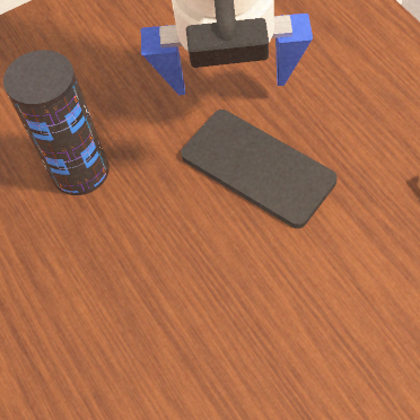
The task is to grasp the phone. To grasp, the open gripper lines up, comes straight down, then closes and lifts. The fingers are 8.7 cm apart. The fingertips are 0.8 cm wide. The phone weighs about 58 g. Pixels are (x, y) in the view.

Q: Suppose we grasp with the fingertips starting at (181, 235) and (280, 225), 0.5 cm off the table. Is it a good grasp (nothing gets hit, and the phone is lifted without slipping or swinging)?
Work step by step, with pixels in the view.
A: Way in: a finger hits the phone at (286, 219).
Answer: No
